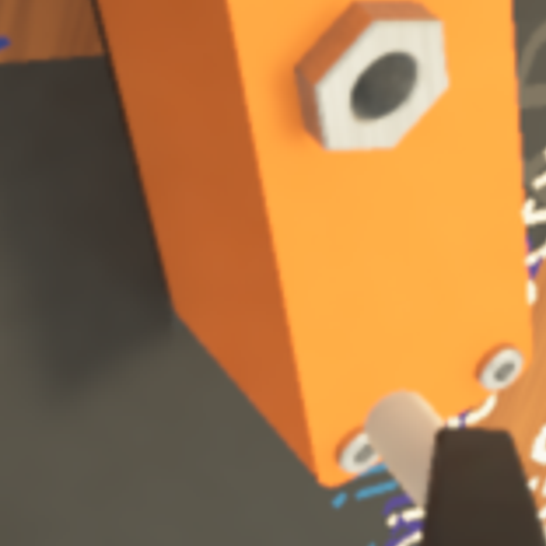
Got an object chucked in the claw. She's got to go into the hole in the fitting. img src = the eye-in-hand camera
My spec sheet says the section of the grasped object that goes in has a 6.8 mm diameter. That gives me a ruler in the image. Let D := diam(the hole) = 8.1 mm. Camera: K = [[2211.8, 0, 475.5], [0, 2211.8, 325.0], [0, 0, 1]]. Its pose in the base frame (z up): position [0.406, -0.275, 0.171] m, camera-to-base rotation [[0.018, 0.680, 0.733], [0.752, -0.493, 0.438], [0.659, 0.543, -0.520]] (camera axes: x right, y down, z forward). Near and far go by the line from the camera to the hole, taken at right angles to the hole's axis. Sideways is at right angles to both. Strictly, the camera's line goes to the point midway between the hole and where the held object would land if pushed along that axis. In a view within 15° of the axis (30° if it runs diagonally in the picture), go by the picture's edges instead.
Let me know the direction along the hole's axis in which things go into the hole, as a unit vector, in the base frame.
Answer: [-0.01, 0.10, -0.99]
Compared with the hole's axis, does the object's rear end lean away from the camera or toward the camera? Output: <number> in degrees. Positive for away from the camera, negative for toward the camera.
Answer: -21
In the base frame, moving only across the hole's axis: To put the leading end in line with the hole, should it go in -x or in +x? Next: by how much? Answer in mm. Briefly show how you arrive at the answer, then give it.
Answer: Move right ≈ 21.8 mm, along [-0.46, 0.89, 0.09]
Move away from the camera ≈ -10.1 mm, along [0.89, 0.45, 0.04]
x: 21.8 × -0.46 + -10.1 × 0.89 = -19.0 mm
=> -x, 19.0 mm
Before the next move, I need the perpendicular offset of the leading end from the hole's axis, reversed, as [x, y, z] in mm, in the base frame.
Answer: [-18.9, 14.7, 1.6]
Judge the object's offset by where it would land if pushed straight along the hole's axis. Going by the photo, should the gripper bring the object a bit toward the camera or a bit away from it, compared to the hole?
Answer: A bit toward the camera, 10.1 mm.
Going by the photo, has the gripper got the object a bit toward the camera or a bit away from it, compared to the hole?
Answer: A bit away from the camera, 10.1 mm.
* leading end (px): (397, 422)
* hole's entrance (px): (385, 88)
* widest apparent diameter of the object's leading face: 70 px
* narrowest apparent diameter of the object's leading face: 57 px
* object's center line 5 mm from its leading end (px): (416, 446)
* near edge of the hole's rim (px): (368, 67)
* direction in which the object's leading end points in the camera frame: [-0.40, -0.42, 0.82]
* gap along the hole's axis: 22.6 mm
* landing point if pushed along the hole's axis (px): (273, 285)
